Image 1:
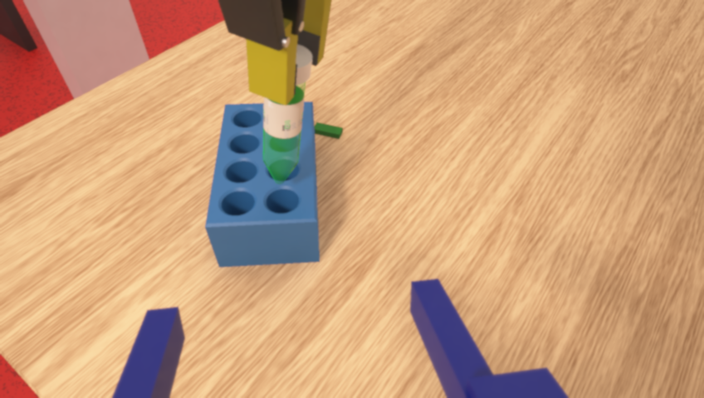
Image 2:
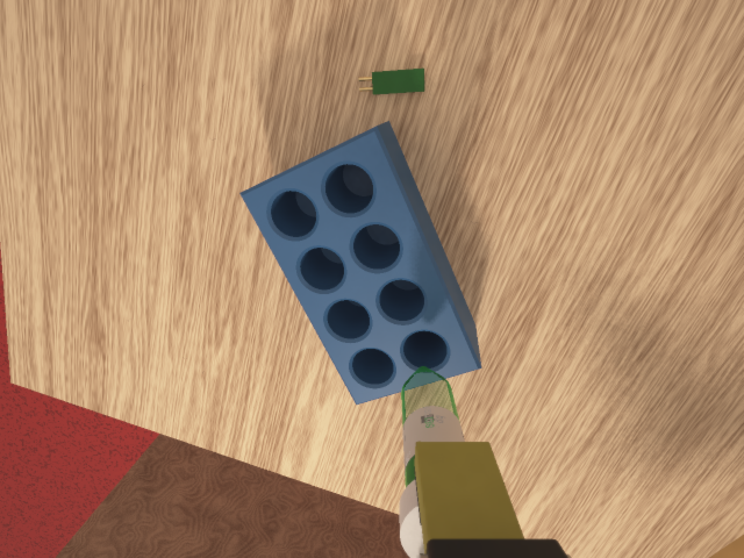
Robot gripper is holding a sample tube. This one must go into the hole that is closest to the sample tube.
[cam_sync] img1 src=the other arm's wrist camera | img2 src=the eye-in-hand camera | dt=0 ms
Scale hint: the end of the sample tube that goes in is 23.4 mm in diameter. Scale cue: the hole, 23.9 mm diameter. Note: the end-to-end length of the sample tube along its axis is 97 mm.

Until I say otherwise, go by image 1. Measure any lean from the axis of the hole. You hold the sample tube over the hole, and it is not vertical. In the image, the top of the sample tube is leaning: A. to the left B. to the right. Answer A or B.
B
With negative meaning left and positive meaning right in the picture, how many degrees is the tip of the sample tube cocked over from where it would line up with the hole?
-8°
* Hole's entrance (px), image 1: (282, 199)
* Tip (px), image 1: (279, 181)
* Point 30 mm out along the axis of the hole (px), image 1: (278, 170)
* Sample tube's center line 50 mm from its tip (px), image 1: (282, 123)
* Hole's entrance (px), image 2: (424, 351)
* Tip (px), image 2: (423, 371)
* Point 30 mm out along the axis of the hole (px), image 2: (422, 384)
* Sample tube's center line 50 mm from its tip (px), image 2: (432, 434)
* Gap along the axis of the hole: 18.8 mm
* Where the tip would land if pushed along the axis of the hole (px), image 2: (424, 351)
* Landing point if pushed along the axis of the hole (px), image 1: (282, 199)
